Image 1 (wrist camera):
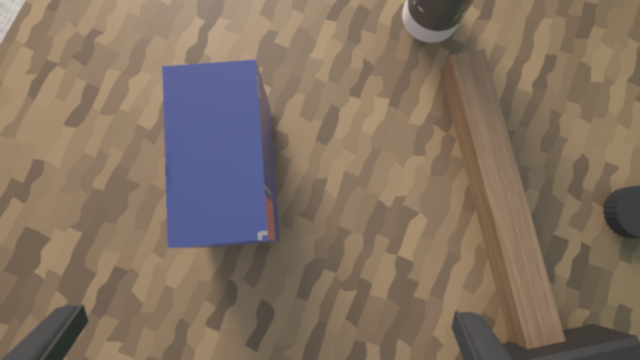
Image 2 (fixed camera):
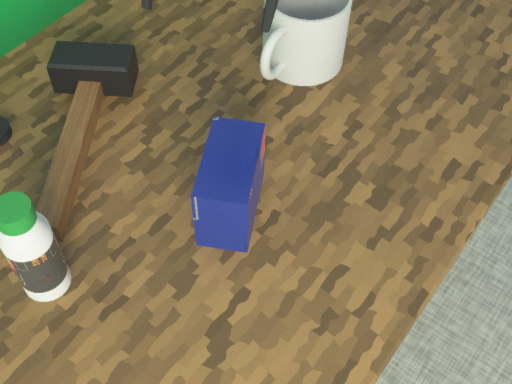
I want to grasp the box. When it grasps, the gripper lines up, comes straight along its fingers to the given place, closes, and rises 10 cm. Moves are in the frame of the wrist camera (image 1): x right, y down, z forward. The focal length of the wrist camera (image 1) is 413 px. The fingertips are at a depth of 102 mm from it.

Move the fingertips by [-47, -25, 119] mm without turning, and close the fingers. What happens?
It's held firmly, and lifts cleanly.

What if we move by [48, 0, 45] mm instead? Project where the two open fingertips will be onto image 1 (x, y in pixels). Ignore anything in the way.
[293, 271] and [546, 276]

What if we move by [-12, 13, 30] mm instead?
[101, 322] and [385, 327]

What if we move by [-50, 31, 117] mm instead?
[117, 299] and [287, 302]

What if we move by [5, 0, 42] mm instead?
[170, 273] and [428, 278]
